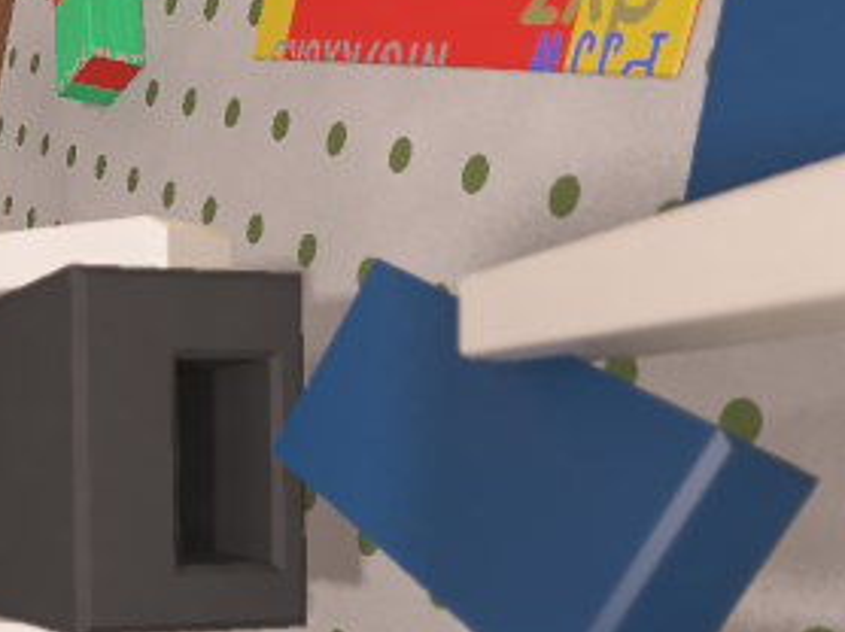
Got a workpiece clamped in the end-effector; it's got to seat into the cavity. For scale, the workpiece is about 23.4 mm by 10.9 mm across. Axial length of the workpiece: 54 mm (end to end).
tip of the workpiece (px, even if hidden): (358, 370)
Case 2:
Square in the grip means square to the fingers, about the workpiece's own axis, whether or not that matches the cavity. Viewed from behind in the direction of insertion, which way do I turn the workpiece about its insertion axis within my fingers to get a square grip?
Anticlockwise
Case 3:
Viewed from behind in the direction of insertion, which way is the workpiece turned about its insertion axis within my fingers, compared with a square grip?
Clockwise
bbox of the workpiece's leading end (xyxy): [278, 266, 439, 469]
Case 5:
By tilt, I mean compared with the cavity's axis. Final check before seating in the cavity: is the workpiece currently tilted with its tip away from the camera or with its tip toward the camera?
It is tilted with its tip 5.8° away from the camera.
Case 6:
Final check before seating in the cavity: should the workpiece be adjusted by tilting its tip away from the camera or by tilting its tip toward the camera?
It should be adjusted by tilting its tip 5.8° toward the camera.
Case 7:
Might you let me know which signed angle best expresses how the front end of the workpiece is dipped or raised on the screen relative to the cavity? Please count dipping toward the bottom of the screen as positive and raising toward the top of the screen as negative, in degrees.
-22.1°
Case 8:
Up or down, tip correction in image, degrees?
Down 22.1°
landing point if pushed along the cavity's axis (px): (272, 384)
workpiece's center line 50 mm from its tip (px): (653, 570)
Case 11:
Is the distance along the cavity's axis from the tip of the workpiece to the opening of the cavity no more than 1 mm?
no
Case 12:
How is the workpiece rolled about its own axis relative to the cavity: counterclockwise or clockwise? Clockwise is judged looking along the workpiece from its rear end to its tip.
clockwise
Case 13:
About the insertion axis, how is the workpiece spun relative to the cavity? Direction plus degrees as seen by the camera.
CW 21.0°
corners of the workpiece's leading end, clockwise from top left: (375, 266), (439, 298), (342, 469), (278, 442)
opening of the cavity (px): (228, 461)
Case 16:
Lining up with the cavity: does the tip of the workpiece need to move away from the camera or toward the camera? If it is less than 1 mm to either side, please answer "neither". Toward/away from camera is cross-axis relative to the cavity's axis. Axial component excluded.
toward
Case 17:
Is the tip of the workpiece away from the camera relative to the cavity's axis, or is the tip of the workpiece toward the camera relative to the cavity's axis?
away
